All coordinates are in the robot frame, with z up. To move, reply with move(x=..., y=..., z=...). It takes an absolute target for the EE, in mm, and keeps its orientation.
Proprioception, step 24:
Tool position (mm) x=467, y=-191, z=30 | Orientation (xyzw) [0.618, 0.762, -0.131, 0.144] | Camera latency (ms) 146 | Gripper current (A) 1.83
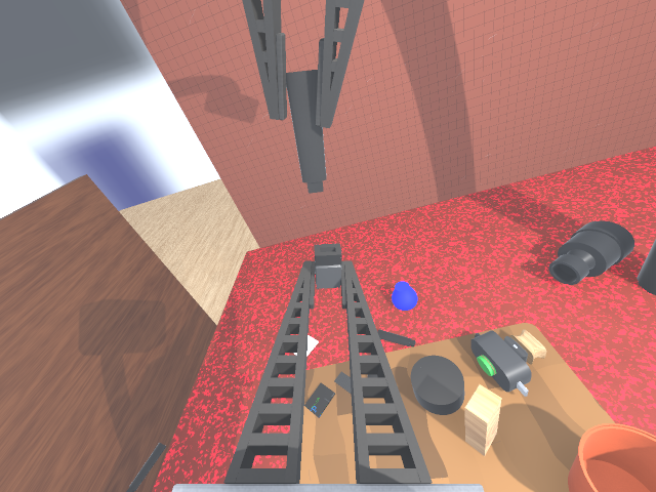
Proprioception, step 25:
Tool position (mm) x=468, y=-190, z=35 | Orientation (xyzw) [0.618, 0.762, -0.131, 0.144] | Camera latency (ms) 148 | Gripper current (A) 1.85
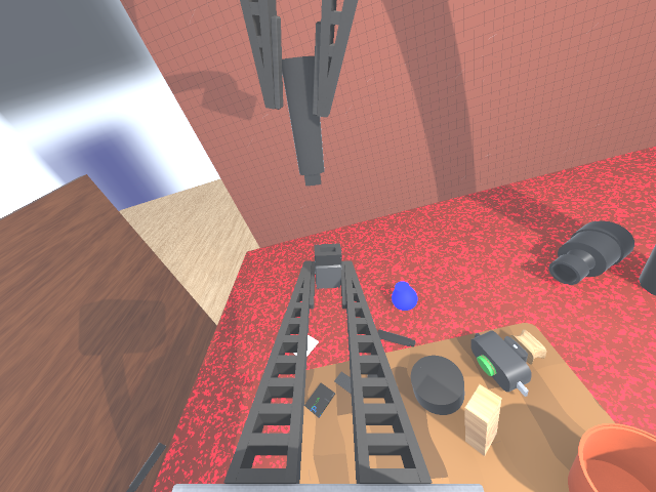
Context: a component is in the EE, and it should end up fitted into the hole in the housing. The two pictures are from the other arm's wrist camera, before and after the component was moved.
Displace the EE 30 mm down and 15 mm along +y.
move(x=468, y=-175, z=5)

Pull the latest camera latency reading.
148 ms

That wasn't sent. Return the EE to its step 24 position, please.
move(x=467, y=-191, z=30)
